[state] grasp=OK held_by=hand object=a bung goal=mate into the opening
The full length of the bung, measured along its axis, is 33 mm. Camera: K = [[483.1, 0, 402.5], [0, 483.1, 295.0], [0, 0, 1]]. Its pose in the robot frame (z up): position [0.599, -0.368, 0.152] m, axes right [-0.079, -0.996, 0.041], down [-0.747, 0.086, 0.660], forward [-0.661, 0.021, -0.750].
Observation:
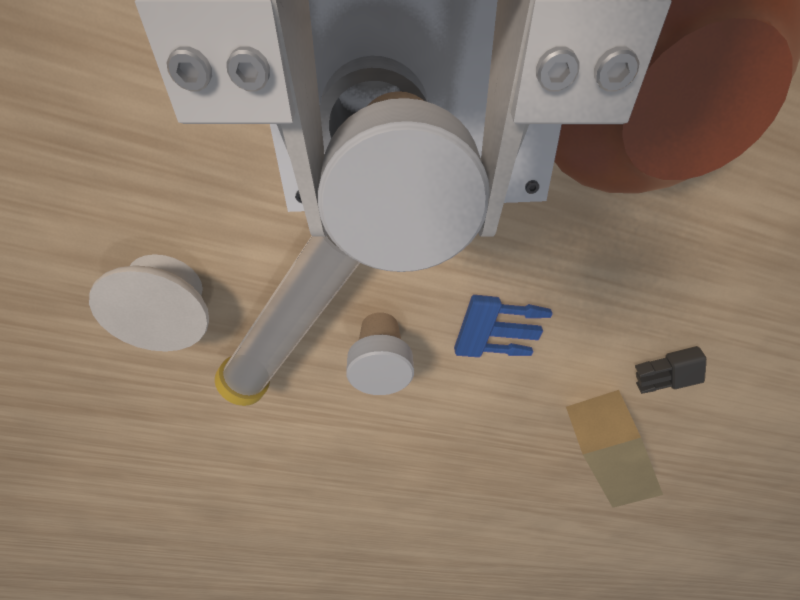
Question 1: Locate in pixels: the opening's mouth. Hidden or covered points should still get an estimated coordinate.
[375, 128]

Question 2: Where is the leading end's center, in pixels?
[397, 132]

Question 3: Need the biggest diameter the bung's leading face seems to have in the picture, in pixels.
81

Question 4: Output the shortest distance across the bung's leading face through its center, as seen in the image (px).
78

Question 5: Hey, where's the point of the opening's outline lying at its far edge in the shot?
[377, 170]

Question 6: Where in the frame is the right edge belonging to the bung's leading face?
[438, 131]

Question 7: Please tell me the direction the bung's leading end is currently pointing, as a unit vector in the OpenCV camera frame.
[-0.05, -0.67, 0.74]

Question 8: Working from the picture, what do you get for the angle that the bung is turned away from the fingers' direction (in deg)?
85

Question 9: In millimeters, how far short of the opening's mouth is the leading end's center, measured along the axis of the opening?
11.8 mm

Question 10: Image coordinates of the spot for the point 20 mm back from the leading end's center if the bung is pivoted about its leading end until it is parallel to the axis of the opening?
[401, 172]

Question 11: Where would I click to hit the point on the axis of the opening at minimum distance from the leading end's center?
[375, 148]

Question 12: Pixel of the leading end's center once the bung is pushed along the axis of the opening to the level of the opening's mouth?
[396, 114]

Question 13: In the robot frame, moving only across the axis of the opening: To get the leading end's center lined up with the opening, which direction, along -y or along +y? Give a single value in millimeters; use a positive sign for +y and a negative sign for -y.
5.8

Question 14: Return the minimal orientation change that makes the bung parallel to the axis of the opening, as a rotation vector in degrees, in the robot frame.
[0, 1, 0]

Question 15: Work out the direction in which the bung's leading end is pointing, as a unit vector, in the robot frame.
[0.01, 0.00, -1.00]

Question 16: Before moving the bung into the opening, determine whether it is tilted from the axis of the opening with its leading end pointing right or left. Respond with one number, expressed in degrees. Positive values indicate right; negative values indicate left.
0

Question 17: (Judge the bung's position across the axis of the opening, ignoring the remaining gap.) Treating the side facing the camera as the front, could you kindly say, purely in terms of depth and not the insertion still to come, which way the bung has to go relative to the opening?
Toward the back

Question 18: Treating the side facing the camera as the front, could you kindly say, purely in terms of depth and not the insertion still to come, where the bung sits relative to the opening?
In front of it

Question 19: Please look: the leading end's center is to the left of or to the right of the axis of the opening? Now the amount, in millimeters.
5.6 mm right

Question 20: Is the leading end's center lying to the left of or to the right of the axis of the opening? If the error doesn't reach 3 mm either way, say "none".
right

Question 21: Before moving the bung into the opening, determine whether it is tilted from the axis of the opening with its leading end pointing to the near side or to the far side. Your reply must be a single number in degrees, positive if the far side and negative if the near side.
-1

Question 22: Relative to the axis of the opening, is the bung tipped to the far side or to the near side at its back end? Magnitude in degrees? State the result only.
1 degree to the far side

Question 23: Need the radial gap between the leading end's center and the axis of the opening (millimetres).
6.7
